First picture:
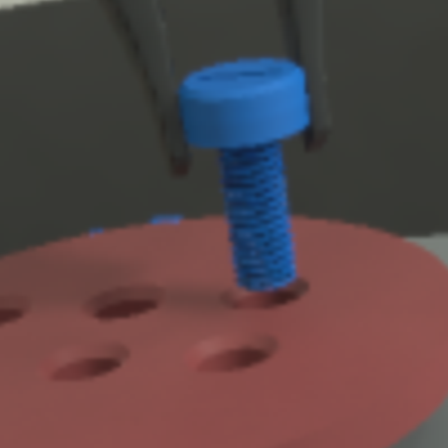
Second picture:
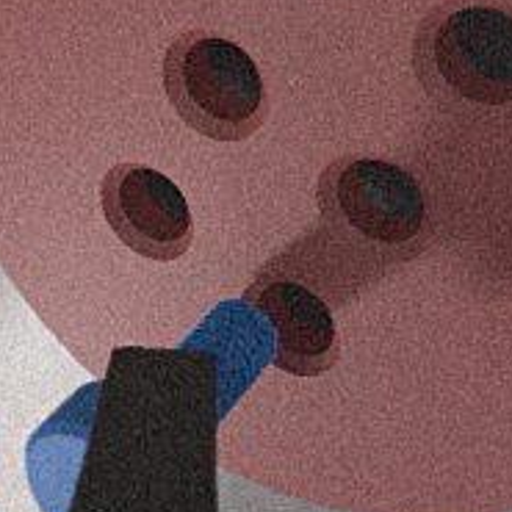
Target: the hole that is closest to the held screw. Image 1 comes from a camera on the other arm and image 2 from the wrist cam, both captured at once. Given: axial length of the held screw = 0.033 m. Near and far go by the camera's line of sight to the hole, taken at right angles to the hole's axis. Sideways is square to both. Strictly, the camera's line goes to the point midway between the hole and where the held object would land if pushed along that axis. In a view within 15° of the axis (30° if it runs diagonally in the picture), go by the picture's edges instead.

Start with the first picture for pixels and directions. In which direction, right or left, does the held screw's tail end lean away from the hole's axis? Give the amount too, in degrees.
0 deg

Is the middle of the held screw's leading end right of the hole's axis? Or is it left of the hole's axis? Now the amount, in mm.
Right, 0.6 mm

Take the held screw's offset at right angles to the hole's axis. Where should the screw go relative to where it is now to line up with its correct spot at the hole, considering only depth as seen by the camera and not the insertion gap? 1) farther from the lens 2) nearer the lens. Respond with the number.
1
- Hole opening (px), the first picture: (264, 292)
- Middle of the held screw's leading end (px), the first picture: (266, 279)
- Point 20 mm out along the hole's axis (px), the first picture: (247, 171)
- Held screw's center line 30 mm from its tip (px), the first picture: (241, 93)
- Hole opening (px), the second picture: (288, 327)
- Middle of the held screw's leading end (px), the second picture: (245, 330)
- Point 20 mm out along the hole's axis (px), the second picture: (206, 424)
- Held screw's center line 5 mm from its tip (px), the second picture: (225, 353)
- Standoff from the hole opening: 3.5 mm
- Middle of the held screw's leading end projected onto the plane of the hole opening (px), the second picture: (259, 315)
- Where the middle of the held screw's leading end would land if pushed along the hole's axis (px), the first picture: (269, 300)
